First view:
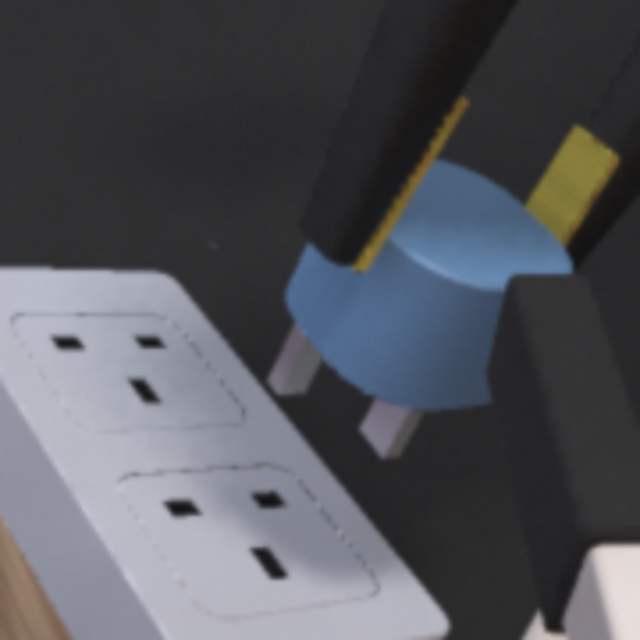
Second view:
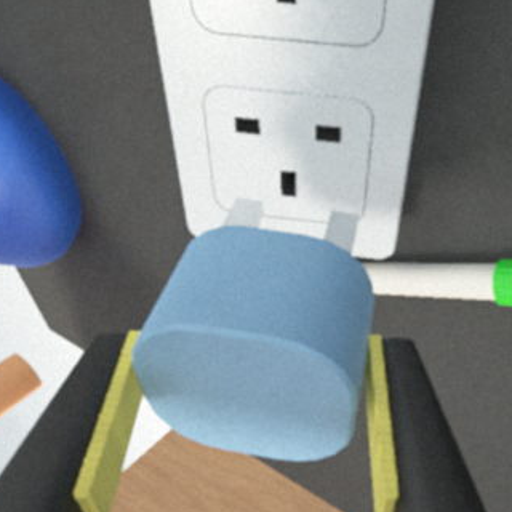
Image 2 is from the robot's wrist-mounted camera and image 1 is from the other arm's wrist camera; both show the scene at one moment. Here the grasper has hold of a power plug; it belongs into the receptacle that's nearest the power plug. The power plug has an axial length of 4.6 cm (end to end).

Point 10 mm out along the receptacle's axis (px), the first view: [270, 499]
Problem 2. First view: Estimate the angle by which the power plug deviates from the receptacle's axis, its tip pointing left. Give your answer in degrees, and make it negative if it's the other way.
-0.7
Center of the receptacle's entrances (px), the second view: [288, 161]
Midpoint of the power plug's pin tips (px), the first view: [356, 417]
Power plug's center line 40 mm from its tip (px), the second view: [252, 376]
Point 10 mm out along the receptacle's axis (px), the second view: [281, 180]
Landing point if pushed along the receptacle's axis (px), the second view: [316, 172]
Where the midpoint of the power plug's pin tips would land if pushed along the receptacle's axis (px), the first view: [288, 542]
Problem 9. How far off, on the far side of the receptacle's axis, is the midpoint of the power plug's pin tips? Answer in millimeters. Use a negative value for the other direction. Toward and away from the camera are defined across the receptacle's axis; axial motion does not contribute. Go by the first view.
+5
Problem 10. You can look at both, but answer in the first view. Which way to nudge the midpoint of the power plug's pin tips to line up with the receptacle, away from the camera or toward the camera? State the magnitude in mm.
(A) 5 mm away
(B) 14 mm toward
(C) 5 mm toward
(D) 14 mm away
C
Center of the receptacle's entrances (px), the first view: [250, 536]
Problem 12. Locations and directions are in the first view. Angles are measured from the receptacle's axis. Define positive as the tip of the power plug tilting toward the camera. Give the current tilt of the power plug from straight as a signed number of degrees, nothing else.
-3.3
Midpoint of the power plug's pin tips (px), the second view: [297, 243]
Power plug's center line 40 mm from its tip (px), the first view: [446, 245]
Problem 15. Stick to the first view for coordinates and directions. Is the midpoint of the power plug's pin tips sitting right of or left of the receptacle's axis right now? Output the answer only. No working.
Right
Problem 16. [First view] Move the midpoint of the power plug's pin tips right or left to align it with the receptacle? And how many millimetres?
Left, 7 mm
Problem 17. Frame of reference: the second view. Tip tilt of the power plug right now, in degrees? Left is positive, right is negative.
-2.5°
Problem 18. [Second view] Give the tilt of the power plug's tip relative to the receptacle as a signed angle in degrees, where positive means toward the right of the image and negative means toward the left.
+2.5°
